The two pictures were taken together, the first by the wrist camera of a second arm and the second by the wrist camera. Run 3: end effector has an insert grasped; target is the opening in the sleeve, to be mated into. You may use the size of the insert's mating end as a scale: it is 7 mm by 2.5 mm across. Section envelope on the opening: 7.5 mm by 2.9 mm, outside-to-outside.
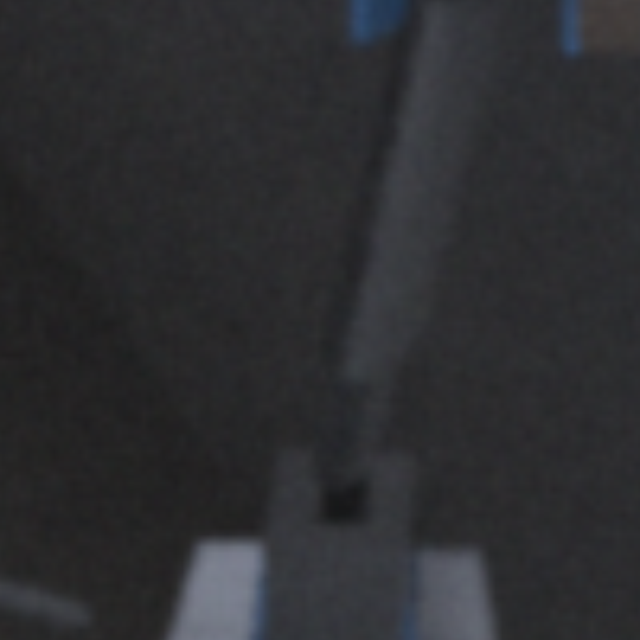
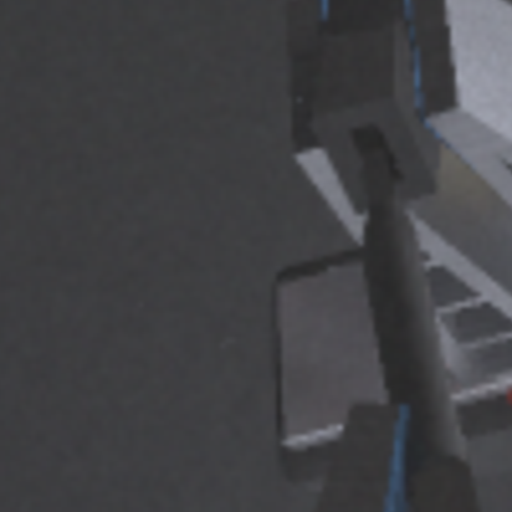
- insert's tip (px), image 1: [344, 461]
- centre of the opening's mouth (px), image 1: [341, 496]
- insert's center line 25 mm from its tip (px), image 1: [433, 93]
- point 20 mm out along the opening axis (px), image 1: [353, 177]
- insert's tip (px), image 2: [374, 174]
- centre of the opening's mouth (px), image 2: [374, 156]
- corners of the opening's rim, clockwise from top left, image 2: [347, 133], [375, 125], [401, 179], [373, 187]
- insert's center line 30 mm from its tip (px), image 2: [434, 469]
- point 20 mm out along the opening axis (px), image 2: [357, 332]
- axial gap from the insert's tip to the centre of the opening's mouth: 2 mm
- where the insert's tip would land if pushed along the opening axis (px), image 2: [375, 157]
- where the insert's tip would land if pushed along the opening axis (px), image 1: [342, 497]
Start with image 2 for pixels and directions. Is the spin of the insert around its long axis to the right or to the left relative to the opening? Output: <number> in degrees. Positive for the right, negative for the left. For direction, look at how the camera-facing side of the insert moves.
16
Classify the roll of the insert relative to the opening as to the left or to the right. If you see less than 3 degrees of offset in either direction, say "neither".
right
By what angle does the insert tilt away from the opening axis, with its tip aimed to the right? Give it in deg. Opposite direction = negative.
-14
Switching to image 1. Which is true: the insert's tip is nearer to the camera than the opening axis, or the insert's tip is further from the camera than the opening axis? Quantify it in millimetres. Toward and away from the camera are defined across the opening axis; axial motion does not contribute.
0 mm
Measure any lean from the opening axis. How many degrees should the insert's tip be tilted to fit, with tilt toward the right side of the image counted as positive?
11°
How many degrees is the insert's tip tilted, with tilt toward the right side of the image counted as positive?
-11°
